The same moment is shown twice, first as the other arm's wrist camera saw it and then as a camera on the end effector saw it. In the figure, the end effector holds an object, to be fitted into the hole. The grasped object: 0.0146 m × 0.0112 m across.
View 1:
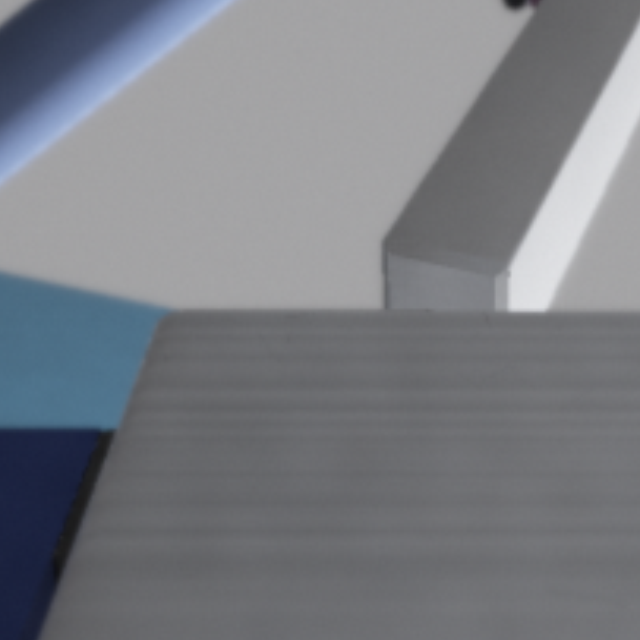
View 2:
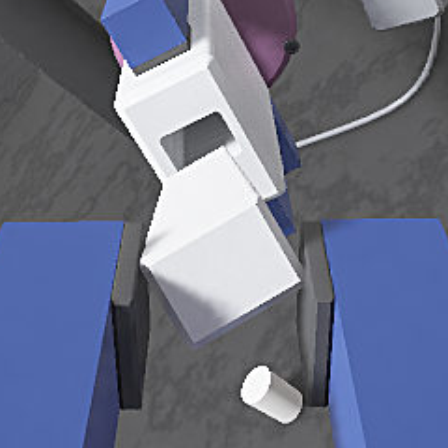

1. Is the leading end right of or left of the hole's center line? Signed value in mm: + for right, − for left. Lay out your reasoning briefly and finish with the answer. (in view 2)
Leading end at [207, 185], hole at [200, 146]
Gap along the axis ≈ 17.0 mm
Pushed straight in, it lands at [206, 149]
Its miss has a component of 6.2 px right
Scale that way ≈ 4.44 px/mm
Offset = 6.2 / 4.44 = 1.4 mm
Final answer: 1.4
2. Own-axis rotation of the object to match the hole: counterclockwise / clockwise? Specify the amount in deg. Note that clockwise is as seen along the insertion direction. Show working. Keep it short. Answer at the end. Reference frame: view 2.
Across its leading end, its midline runs from [180, 201] to [234, 170]
Matched to the hole, that would run from [180, 200] to [234, 170]
So it's rolled about 2° counterclockwise
Final answer: 2 degrees clockwise
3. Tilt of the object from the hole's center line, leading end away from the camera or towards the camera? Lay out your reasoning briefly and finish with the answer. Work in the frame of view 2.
If it were straight, the object would be seen about 29° from end-on
It's seen about 6° from end-on
Its rear end leans 29 - 6 = 23° towards the camera, so its leading end points away from the camera
Final answer: away
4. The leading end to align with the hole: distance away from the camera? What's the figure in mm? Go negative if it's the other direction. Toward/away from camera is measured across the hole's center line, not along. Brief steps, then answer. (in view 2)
View 2: leading end at [207, 185], hole at [200, 146]
View 1: leading end at [441, 325], hole at [459, 444]
Let g be the gap along the axis, d the offset away from view 2's camera, and s the offset to the right in view 2
s ≈ 1.4 mm
In view 2 it looks 8.3 mm out along the axis: 0.45 g + 0.9 d - 0.01 s = 8.3
In view 1 it looks 10.0 mm out along the axis: 0.54 g - 0.37 d + 0.75 s = 10.0
Solving: g = 17.1 mm, d = 0.7 mm
Final answer: -0.7
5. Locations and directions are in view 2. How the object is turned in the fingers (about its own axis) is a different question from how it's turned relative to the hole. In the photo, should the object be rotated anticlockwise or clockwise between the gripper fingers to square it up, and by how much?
It should be rotated 30° clockwise between the fingers.
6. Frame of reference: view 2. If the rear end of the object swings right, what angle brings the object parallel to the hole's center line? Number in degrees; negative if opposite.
-1
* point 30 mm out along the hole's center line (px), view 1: [455, 267]
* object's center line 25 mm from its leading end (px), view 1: [529, 168]
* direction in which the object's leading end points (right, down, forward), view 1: [-0.33, 0.60, -0.73]
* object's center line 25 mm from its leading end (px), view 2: [210, 199]
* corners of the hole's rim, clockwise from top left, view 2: [157, 139], [218, 109], [243, 152], [183, 180]
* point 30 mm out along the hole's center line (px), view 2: [200, 214]
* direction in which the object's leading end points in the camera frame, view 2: [-0.06, -0.06, 1.00]
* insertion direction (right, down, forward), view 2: [-0.04, -0.45, 0.89]
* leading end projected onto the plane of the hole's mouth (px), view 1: [441, 434]
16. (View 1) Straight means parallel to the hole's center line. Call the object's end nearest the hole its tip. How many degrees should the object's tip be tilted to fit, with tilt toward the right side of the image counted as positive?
20°
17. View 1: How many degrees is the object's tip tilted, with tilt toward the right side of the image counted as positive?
-20°
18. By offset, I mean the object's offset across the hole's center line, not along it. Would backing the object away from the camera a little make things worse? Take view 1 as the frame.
No
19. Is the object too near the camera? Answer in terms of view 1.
Yes
